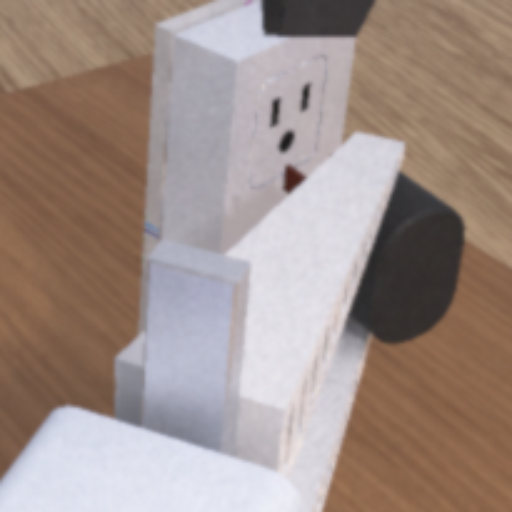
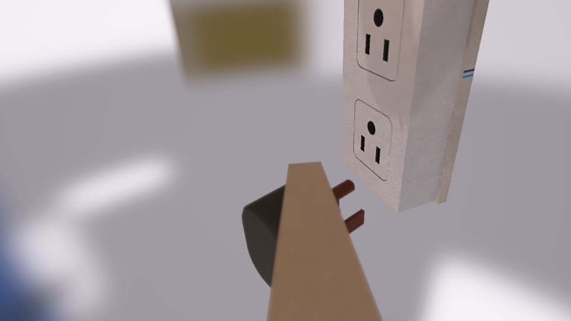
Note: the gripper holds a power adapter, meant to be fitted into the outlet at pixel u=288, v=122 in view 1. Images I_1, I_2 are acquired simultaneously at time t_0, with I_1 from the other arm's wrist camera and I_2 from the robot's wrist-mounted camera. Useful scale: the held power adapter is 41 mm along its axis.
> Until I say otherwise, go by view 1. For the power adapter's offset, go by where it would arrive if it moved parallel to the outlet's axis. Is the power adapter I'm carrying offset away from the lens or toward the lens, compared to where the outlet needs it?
It's offset toward the lens.
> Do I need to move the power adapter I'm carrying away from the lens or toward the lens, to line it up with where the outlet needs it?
I need to move it away from the lens.
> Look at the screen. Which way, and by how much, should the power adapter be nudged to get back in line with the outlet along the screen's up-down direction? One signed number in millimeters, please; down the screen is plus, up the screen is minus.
-13.2 mm
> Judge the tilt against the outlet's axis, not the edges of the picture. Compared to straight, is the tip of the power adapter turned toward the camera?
No
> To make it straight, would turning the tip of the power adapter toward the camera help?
Yes
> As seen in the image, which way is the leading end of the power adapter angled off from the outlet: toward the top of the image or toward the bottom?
top
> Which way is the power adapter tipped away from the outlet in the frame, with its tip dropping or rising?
rising
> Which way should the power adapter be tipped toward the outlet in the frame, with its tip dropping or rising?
dropping
